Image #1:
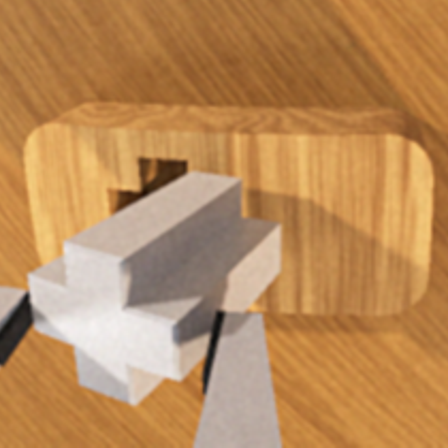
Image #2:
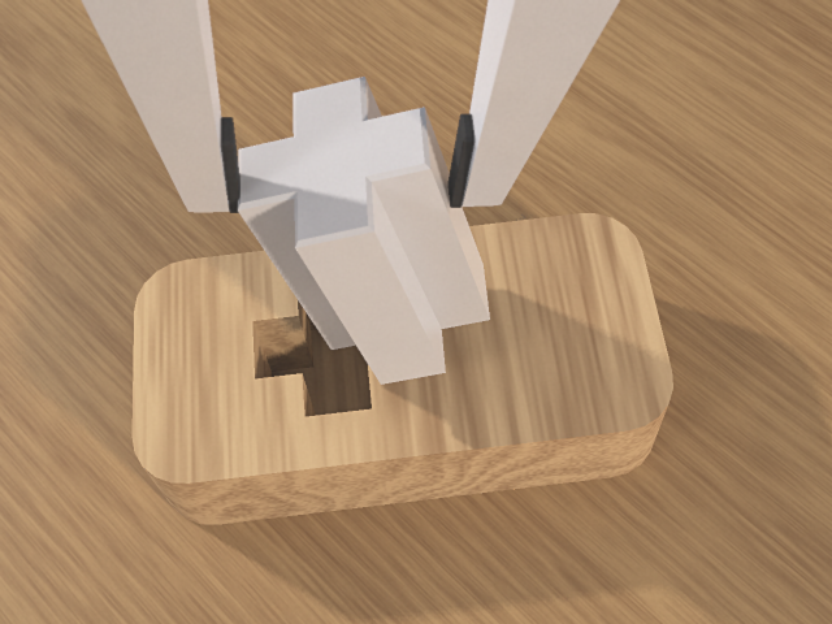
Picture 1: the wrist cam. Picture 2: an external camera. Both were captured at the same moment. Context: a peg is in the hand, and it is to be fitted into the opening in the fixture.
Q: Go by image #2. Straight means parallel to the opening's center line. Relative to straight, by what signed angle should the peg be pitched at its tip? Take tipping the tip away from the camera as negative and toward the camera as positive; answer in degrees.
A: -4°
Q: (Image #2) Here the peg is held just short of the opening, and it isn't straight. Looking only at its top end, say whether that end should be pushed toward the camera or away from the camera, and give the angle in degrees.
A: Toward the camera, 4°
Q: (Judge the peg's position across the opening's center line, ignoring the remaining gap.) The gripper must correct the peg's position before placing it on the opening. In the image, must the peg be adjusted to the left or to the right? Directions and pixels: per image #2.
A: To the left
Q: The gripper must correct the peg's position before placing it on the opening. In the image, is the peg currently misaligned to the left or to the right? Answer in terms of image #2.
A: To the right
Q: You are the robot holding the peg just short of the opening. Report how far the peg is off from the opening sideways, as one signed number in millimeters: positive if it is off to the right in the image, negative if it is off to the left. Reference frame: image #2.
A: +17.3 mm
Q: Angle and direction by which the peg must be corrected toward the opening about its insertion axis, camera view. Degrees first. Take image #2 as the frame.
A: 2° counterclockwise
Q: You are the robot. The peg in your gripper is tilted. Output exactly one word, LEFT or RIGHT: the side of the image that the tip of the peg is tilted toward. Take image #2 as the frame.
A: RIGHT
